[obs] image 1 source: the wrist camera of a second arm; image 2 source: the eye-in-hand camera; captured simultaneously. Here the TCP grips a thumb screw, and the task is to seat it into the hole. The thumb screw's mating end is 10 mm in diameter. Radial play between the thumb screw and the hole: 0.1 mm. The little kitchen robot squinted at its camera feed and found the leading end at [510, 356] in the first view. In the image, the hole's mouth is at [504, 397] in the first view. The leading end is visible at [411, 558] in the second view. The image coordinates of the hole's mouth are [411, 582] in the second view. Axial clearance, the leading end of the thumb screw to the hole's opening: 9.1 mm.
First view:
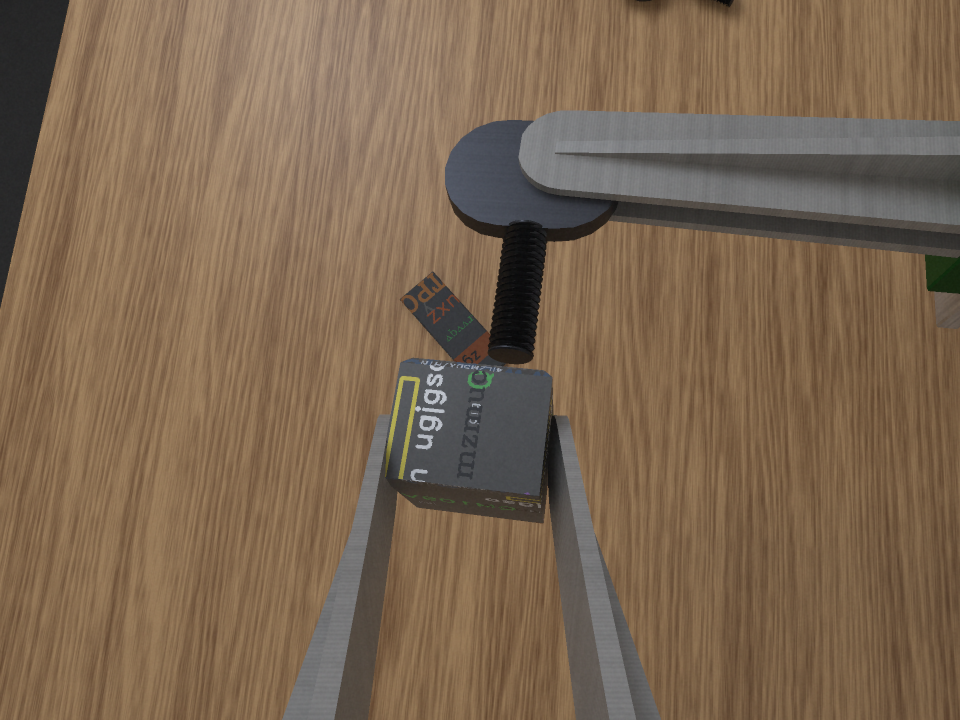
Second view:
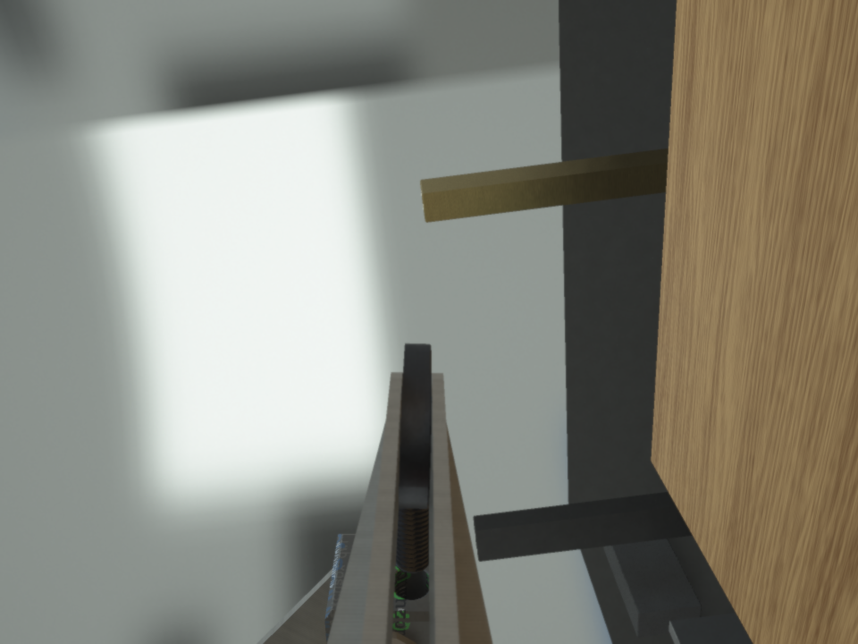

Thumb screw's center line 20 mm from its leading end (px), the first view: [521, 271]
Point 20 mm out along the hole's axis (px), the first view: [516, 309]
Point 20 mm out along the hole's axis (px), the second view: [412, 527]
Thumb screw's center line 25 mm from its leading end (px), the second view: [414, 484]
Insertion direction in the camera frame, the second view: [-0.03, 0.87, 0.49]
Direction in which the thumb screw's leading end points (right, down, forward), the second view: [-0.03, 0.87, 0.49]
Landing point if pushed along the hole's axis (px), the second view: [411, 582]
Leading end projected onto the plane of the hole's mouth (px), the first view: [504, 397]
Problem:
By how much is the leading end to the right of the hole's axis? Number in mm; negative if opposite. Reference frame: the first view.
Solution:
0.0
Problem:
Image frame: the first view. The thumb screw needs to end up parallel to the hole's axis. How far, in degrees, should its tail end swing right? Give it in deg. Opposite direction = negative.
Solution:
0
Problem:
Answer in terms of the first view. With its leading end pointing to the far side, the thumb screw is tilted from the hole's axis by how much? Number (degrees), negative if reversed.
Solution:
0
